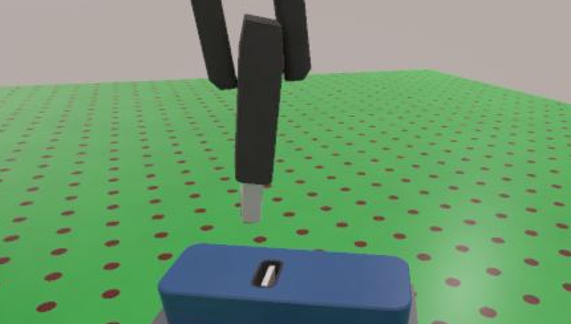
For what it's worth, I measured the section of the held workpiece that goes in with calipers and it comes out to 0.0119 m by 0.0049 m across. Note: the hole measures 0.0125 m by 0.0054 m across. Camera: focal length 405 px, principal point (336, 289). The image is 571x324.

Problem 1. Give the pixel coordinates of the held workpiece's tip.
(250, 211)
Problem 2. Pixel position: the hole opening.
(267, 273)
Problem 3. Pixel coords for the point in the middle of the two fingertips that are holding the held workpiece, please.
(261, 83)
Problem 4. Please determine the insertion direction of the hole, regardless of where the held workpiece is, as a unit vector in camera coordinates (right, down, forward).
[-0.02, 0.81, 0.58]
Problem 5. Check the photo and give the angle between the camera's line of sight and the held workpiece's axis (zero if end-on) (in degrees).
63°
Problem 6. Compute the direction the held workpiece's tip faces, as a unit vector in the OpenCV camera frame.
[-0.18, 0.79, 0.59]
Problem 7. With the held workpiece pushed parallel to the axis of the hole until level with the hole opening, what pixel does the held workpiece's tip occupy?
(255, 263)
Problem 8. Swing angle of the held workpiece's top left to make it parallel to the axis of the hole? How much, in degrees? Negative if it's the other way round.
+9
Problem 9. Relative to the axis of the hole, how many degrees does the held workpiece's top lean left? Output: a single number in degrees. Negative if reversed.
-9
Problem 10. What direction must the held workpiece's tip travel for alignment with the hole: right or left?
Right
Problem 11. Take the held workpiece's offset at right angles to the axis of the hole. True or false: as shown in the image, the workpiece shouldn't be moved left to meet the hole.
True
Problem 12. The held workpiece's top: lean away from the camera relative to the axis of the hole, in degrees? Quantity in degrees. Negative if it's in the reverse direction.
-3
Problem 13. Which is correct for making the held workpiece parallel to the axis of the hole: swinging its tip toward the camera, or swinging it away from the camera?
Toward
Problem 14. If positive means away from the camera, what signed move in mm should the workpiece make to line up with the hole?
-6 mm
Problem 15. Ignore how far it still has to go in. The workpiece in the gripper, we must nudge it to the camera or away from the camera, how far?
To the camera, 6 mm.
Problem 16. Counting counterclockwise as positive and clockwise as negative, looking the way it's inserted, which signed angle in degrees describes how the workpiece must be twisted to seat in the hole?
-17°
